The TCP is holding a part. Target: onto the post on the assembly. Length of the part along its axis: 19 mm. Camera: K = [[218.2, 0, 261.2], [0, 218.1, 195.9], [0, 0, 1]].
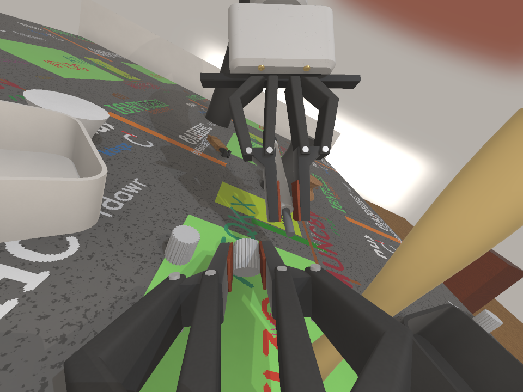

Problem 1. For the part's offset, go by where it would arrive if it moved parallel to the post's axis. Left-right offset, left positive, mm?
32 mm
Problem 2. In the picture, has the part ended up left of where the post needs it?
Yes
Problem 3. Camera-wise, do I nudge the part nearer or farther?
farther
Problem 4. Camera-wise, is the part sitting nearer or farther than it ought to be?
nearer
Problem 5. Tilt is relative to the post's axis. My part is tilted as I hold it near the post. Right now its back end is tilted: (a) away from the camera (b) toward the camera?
a
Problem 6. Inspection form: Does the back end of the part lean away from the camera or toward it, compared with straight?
The back end leans 5° away from the camera.
